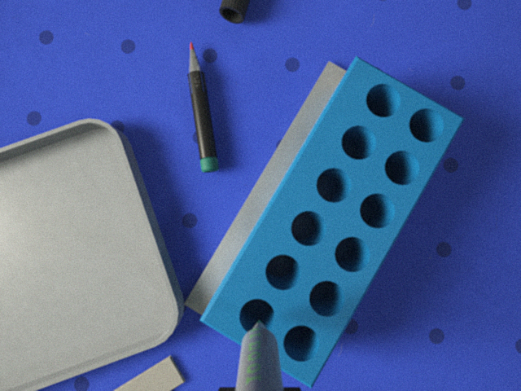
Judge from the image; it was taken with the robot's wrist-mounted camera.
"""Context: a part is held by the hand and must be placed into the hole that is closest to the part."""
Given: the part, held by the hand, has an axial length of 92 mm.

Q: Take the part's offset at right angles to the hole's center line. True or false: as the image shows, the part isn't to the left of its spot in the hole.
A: True
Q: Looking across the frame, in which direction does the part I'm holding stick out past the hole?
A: To the right.
